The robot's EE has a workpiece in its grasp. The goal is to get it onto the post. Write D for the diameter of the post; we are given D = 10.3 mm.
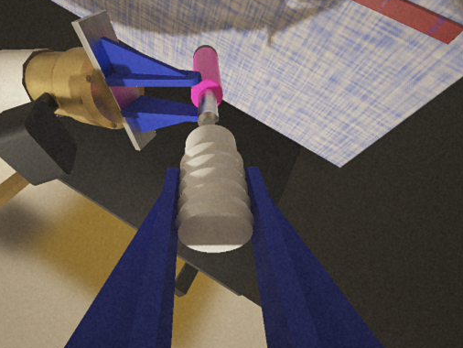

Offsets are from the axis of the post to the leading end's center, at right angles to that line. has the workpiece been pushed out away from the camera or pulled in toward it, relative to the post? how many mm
pulled in toward the camera, 5 mm
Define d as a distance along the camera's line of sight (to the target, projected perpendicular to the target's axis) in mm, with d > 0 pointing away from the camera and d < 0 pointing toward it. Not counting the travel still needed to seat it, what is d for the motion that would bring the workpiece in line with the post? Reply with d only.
5
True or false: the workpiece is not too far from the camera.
True
